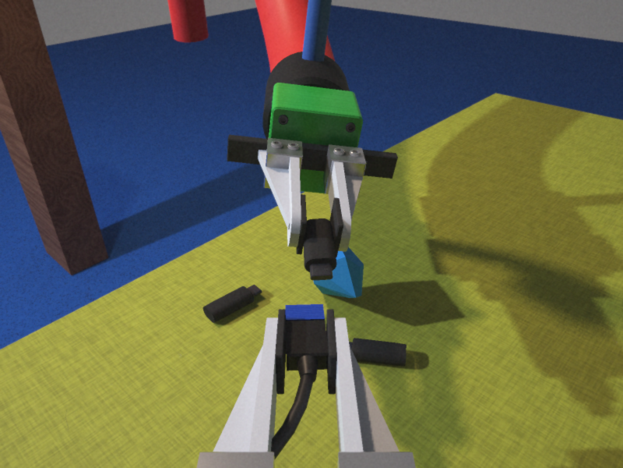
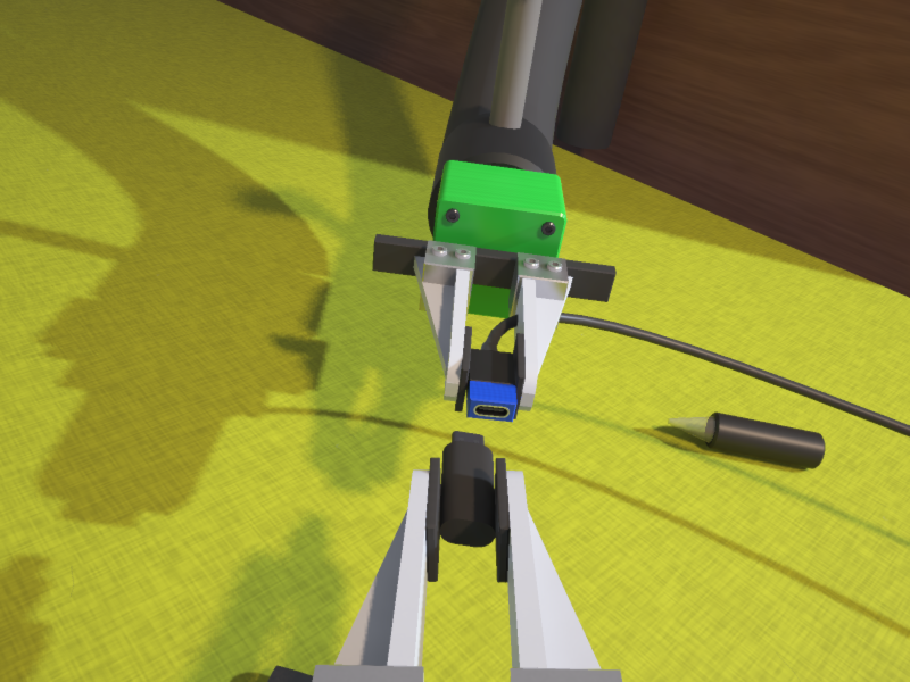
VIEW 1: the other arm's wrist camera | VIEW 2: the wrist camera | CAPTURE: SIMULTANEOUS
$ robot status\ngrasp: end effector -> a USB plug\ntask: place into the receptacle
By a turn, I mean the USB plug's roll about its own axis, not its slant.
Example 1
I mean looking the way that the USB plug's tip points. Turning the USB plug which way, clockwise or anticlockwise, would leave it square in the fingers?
Anticlockwise
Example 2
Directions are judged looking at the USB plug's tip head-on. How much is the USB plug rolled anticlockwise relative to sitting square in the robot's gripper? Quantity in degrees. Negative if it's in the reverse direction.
11
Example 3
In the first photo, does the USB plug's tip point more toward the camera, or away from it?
Toward
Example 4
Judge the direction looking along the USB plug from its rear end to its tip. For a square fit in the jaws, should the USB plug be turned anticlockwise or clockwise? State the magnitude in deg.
Anticlockwise, 11 degrees
